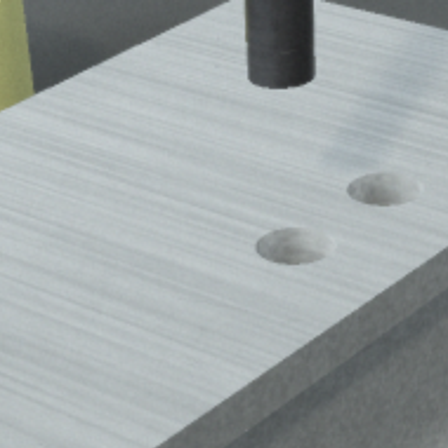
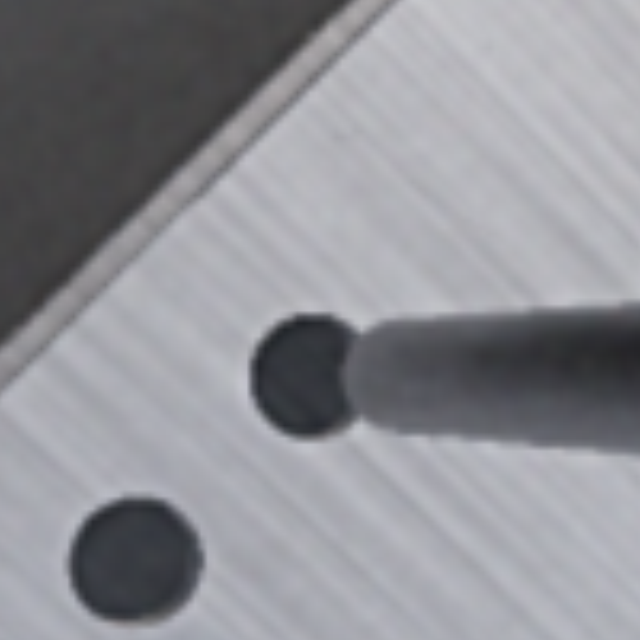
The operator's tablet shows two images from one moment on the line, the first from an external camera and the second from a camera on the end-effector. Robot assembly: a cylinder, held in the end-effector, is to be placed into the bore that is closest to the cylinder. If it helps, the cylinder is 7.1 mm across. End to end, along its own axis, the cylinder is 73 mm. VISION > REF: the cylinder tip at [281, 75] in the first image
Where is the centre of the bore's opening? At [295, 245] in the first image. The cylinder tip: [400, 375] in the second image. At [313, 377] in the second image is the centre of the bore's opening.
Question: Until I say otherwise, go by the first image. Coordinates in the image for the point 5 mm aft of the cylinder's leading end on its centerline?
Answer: [279, 29]

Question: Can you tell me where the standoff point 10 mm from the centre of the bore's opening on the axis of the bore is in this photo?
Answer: [292, 162]

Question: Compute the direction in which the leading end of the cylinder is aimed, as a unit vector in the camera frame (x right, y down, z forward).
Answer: [0.05, 0.80, 0.60]

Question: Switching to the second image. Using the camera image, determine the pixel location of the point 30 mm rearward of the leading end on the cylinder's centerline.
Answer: [555, 377]

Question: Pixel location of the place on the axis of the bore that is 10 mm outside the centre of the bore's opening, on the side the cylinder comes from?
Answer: [347, 376]

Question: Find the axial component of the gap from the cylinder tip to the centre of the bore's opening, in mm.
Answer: 19.9 mm

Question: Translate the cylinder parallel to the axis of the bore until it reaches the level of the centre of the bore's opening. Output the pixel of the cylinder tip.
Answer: [325, 376]

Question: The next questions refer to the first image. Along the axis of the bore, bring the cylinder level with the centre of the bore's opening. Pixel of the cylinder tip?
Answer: [288, 246]

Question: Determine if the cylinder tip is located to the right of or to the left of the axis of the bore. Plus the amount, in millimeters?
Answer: Left, 0.8 mm

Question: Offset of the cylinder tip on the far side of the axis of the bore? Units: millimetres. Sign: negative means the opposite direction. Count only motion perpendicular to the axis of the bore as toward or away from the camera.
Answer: -0.1

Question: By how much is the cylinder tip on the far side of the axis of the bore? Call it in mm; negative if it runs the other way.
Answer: -0.1
